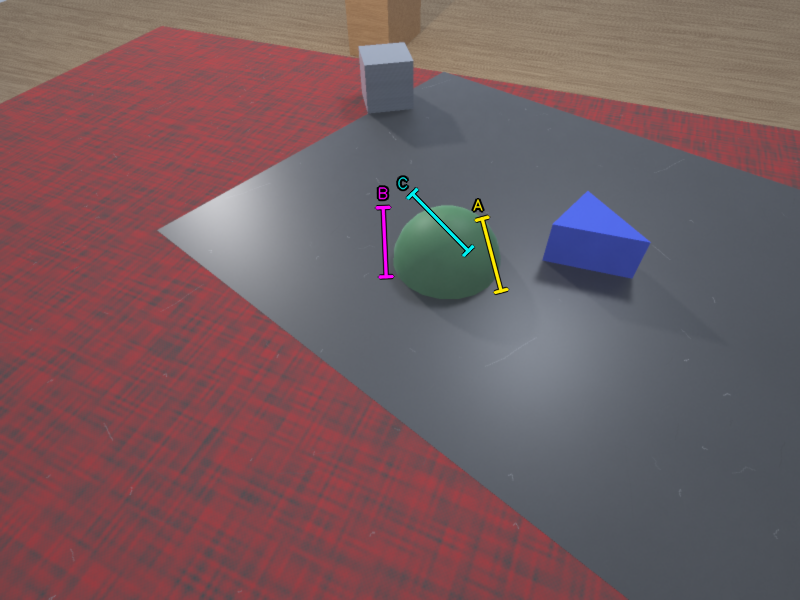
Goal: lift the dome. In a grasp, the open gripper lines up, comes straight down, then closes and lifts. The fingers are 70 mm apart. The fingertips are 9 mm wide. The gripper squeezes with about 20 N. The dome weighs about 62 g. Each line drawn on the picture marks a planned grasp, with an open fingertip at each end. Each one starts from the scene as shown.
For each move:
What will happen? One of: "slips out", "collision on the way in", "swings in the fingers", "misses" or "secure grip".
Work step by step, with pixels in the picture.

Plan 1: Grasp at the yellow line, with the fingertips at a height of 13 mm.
Open fingertips: (482, 218) and (501, 290)
Way in: clear.
The fingers overlap it by 15 mm from their tips.
They meet a corner or a slope.
That's too steep for friction to hold.
Answer: slips out

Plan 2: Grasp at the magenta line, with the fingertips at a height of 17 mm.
Open fingertips: (383, 207) and (386, 276)
Way in: clear.
Between the pads: nothing. They close 5 mm to the side of it.
Answer: misses
